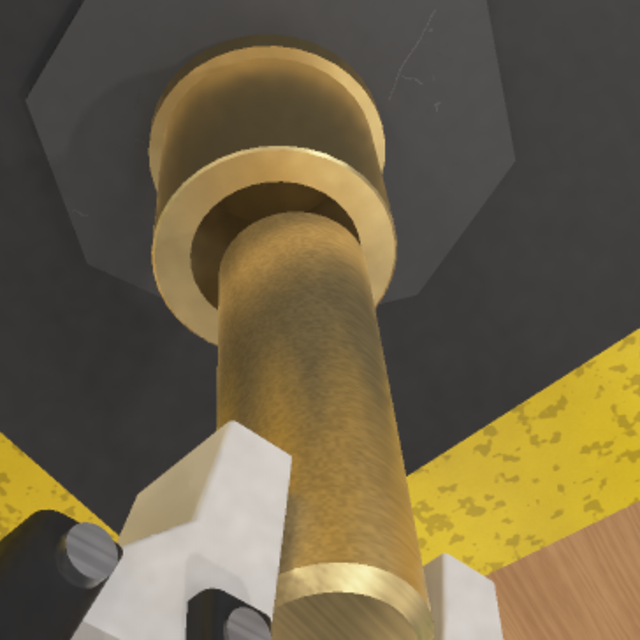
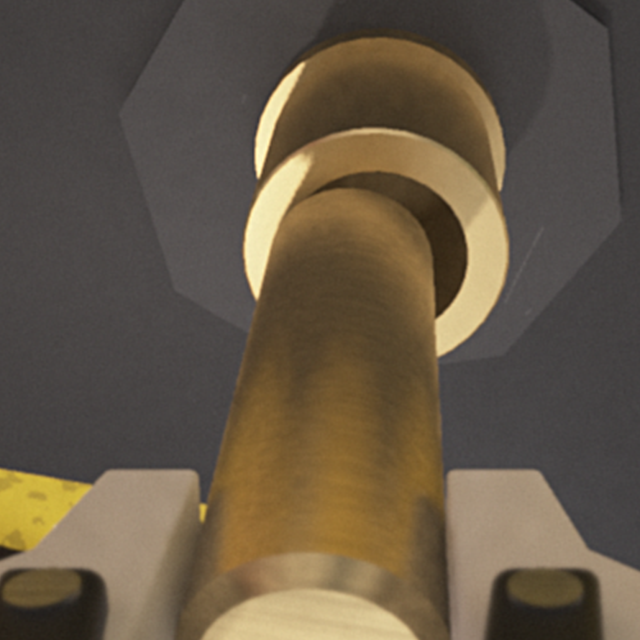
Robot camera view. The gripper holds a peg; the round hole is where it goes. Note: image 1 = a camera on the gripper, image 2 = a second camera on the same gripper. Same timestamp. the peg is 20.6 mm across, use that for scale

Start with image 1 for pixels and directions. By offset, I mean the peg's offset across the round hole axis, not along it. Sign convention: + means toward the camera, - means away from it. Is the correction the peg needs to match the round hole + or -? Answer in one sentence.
The correction is +.
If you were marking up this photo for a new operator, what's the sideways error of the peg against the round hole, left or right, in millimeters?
Right, 2.2 mm
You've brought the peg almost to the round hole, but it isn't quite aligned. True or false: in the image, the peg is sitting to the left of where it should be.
False
